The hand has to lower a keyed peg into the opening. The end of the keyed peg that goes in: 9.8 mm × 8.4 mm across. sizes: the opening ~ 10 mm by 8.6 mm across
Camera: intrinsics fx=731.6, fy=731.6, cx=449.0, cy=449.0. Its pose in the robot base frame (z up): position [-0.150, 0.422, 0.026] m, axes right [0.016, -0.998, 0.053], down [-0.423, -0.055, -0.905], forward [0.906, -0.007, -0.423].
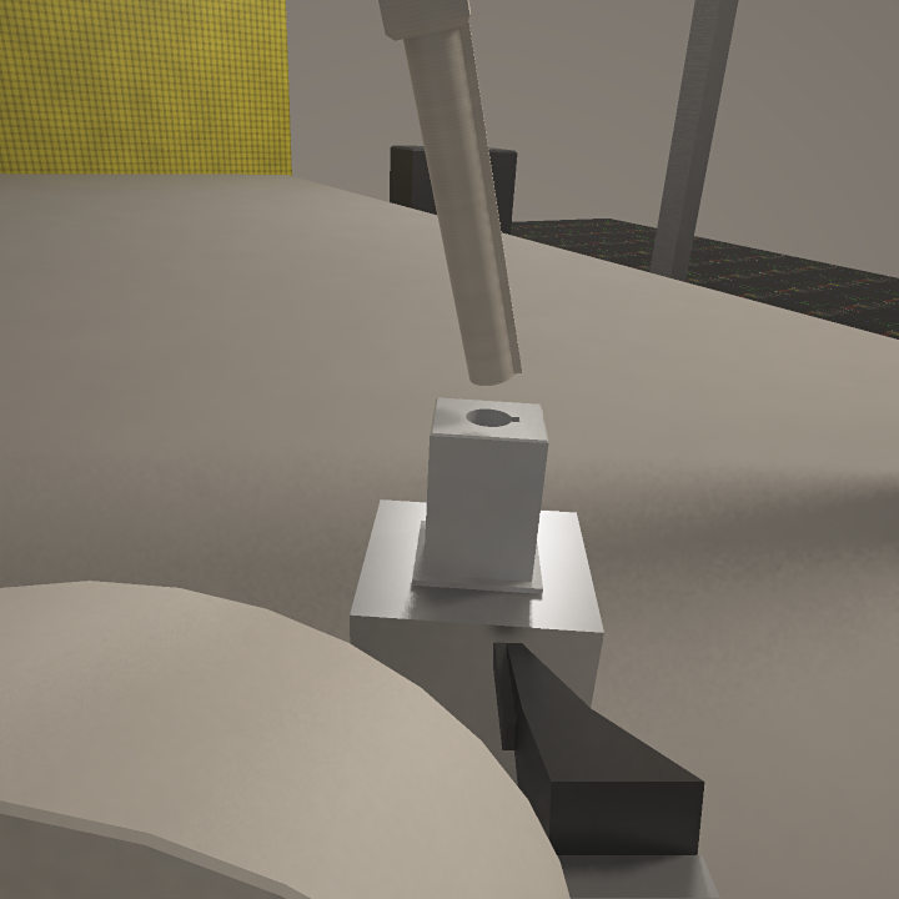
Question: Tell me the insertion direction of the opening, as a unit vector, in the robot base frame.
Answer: [0.00, 0.00, -1.00]

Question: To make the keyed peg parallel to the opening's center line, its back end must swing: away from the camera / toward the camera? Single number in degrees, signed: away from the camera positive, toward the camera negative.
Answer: +8.3

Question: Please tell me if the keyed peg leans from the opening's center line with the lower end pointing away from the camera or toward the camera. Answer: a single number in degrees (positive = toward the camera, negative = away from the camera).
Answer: -8.3
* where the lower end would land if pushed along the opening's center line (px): [488, 413]

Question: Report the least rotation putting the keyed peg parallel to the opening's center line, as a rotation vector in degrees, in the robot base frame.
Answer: [14, 7, 0]

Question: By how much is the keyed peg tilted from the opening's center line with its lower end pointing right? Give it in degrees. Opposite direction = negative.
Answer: +13.1

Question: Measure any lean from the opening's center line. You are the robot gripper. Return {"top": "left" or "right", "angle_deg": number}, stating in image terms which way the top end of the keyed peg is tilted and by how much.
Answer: {"top": "left", "angle_deg": 13.1}

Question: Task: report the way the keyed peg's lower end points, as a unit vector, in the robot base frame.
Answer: [0.13, -0.24, -0.96]
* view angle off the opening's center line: 67.7 deg
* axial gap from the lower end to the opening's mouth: 8 mm

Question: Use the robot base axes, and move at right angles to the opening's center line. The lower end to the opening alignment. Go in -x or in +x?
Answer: -x
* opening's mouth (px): [488, 417]

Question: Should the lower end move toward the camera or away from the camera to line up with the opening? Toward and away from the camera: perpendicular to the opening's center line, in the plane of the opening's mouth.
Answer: toward

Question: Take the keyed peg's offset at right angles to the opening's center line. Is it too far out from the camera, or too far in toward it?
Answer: Too far out from the camera, 2 mm.
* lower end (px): [491, 374]
